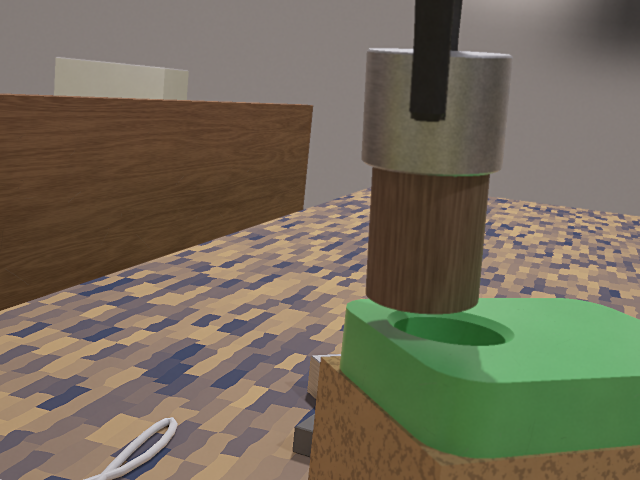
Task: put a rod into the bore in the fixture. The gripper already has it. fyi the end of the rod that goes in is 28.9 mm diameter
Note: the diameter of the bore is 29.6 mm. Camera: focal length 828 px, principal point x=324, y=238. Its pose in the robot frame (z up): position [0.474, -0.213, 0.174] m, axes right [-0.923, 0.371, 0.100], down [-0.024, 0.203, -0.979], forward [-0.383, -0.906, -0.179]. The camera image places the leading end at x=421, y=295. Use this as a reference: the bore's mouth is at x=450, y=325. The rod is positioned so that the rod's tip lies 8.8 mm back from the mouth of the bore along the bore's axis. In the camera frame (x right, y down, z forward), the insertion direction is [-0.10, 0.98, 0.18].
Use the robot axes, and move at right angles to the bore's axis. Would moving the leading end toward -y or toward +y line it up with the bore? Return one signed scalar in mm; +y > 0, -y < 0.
-2
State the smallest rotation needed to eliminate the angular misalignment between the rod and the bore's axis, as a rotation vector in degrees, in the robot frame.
[3, -5, 0]
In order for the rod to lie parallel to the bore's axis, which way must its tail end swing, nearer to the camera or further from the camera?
further
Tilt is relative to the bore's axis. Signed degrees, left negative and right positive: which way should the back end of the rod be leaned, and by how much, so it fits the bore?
+2.7°
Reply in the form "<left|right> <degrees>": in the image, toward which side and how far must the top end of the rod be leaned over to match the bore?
right 2.7
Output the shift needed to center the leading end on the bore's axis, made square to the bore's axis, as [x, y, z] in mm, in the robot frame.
[-10.7, -1.6, 0.0]
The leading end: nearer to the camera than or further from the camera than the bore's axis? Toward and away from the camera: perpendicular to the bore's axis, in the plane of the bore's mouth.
nearer
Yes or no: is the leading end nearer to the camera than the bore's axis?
yes
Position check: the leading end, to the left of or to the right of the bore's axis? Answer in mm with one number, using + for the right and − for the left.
-8
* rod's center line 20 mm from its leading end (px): x=427, y=219
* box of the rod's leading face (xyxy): [365, 278, 478, 314]
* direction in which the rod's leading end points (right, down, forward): [-0.04, 0.97, 0.25]
